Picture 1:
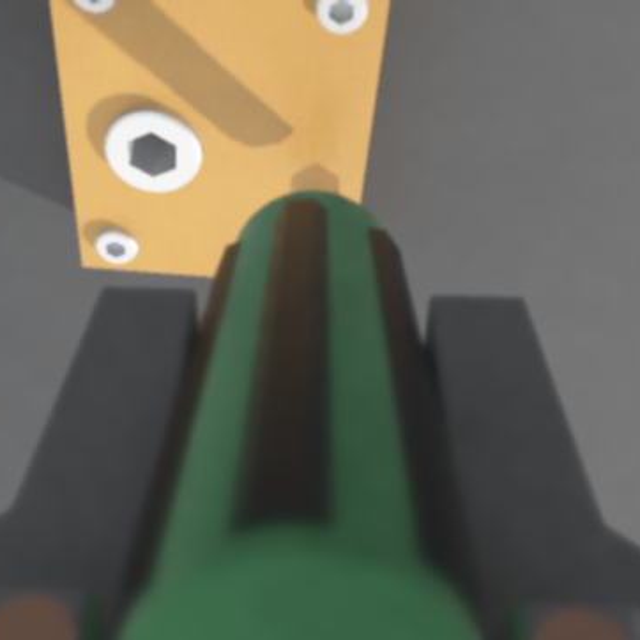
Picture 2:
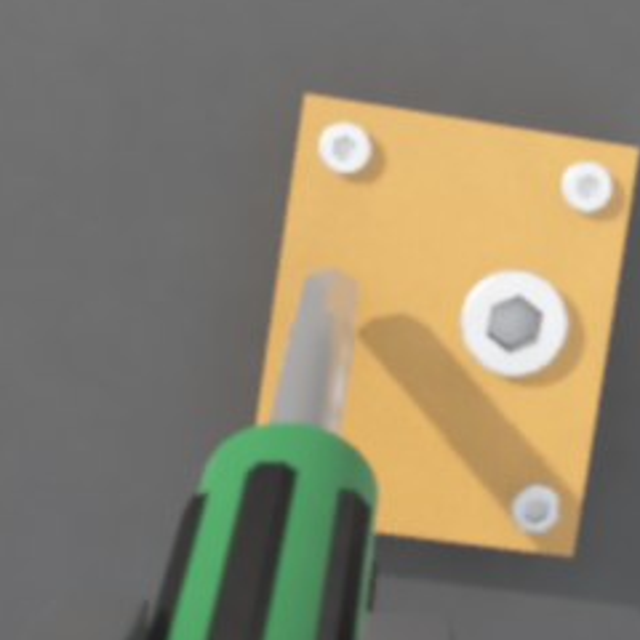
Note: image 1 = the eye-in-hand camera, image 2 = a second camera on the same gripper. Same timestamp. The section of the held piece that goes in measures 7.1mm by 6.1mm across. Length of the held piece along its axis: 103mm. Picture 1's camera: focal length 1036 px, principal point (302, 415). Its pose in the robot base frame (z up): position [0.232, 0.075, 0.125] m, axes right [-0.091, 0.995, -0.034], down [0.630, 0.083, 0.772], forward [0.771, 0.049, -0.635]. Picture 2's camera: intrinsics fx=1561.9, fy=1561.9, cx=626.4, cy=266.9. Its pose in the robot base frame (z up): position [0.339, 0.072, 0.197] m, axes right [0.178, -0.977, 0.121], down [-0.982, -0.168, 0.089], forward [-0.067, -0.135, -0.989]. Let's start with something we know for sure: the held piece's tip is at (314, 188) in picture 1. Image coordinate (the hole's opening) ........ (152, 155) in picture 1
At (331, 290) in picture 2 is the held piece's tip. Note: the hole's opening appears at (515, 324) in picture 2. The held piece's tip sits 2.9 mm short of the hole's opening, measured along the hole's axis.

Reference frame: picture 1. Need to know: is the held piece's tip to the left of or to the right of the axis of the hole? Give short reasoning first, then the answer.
Tip at (314, 188), hole at (152, 155)
Gap along the axis ≈ 2.9 mm
Pushed straight in, it lands at (315, 175)
Its miss has a component of 164.4 px to the right
Scale that way ≈ 7.63 px/mm
Offset = 164.4 / 7.63 = 21.5 mm
Answer: Right

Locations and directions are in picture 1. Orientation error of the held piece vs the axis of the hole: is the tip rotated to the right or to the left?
Right

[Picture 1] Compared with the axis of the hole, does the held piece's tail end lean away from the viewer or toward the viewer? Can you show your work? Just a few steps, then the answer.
If it were straight, the held piece would be seen about 38° from end-on
It's seen about 13° from end-on
Its tail end leans 38 - 13 = 25° toward the viewer, so its tip points away from the viewer
Answer: Toward

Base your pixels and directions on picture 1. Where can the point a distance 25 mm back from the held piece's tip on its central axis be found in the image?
(313, 240)

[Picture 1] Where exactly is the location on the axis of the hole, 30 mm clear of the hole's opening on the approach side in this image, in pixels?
(118, 318)

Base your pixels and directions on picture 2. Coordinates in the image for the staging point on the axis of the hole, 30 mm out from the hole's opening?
(530, 362)

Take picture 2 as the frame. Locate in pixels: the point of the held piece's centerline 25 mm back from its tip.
(305, 419)

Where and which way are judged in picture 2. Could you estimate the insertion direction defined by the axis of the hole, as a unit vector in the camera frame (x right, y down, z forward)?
[-0.12, -0.09, 0.99]

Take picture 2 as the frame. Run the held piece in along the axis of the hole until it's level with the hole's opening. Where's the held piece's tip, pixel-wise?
(333, 288)
